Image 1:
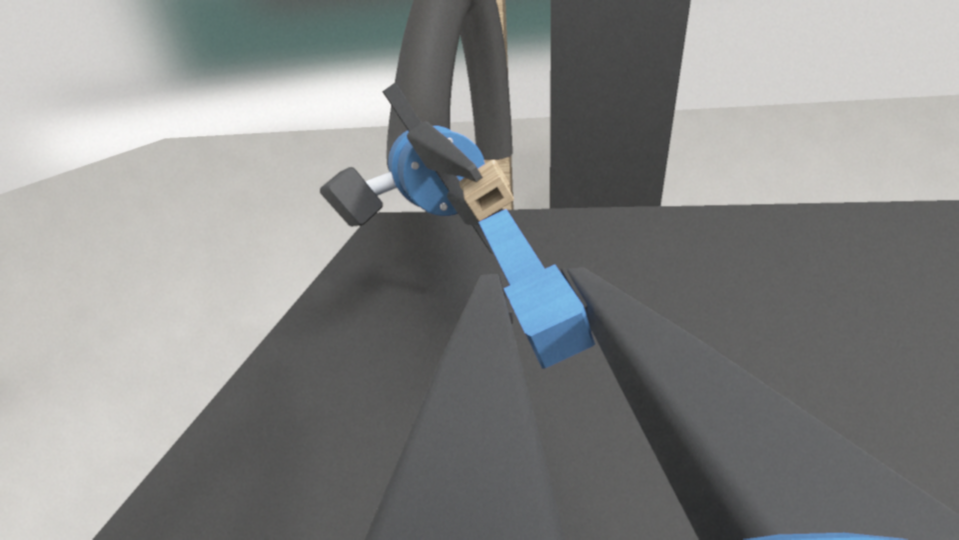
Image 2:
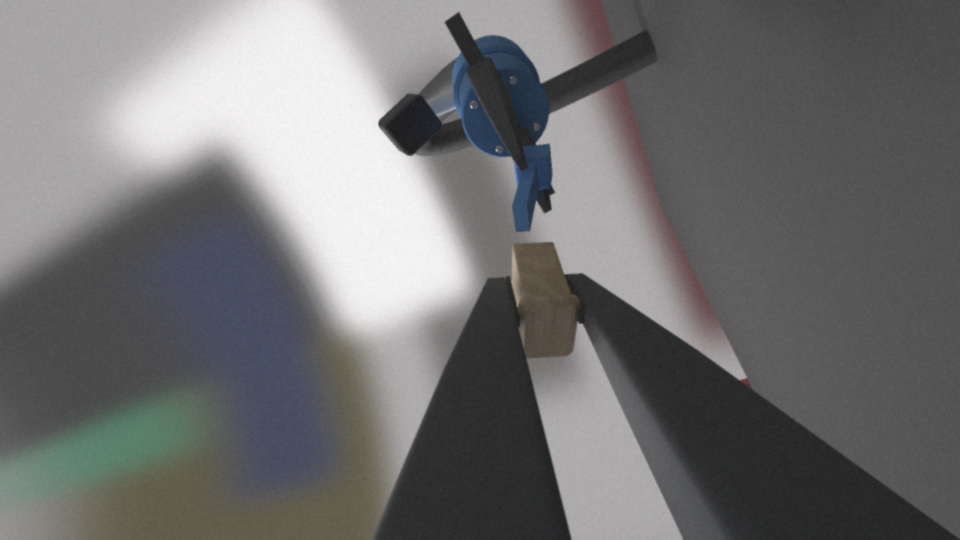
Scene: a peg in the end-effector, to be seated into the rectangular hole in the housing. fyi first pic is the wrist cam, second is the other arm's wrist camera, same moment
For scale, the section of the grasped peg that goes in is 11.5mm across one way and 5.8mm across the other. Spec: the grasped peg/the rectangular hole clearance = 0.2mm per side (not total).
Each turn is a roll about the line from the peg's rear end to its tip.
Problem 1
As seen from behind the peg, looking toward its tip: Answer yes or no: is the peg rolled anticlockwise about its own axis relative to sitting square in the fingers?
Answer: yes
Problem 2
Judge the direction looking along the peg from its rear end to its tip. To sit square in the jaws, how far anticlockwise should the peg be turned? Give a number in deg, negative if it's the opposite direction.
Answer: -19.1
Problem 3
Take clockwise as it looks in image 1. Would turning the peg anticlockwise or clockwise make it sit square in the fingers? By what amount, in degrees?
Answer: clockwise, 19.1 degrees
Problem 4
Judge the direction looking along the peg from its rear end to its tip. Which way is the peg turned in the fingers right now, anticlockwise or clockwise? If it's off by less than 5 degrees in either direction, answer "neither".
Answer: anticlockwise
